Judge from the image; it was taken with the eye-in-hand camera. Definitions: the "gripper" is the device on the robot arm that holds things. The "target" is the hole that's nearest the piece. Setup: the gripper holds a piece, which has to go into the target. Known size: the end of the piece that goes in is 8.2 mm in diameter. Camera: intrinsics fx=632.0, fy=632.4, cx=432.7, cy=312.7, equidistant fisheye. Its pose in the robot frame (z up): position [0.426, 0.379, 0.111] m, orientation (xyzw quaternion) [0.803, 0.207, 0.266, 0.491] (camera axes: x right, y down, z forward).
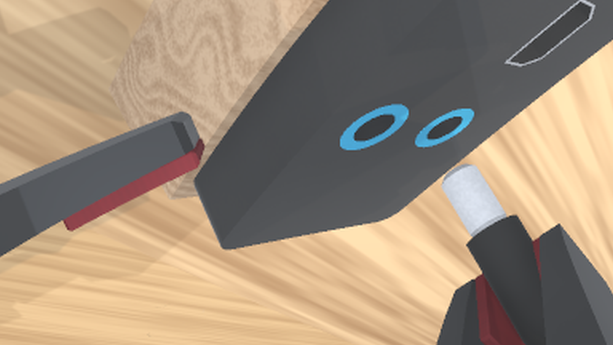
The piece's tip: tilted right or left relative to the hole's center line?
Left

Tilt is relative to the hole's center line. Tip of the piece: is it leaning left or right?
Left.
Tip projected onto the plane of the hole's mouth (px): [432, 131]

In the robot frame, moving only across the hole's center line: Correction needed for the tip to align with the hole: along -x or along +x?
+x

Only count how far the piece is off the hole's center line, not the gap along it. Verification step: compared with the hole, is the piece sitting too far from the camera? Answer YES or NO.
NO

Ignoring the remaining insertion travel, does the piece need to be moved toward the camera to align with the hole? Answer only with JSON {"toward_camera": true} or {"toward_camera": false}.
{"toward_camera": false}
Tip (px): [456, 172]

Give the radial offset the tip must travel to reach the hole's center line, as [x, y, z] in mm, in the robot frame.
[2.9, 1.0, -1.1]
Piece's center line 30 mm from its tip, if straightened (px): [530, 303]
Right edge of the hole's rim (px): [462, 118]
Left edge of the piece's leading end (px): [443, 179]
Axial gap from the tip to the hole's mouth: 1.0 cm
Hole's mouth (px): [444, 128]
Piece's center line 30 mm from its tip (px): [534, 301]

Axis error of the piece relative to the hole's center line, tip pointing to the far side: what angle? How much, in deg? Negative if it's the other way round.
1
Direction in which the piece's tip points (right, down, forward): [-0.49, -0.86, 0.12]
